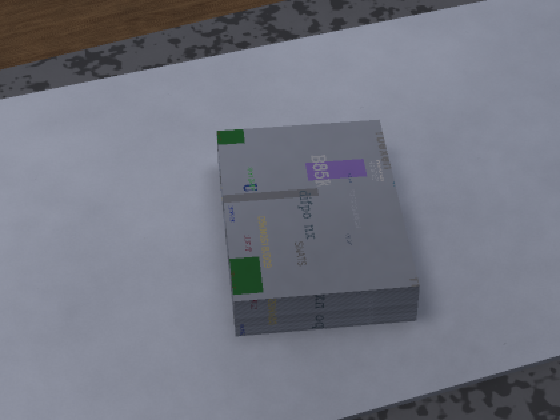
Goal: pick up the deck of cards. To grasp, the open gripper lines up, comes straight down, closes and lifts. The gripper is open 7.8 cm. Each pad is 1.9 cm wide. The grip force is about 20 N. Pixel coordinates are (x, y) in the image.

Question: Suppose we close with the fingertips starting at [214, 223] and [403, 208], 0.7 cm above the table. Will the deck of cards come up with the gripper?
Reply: Yes
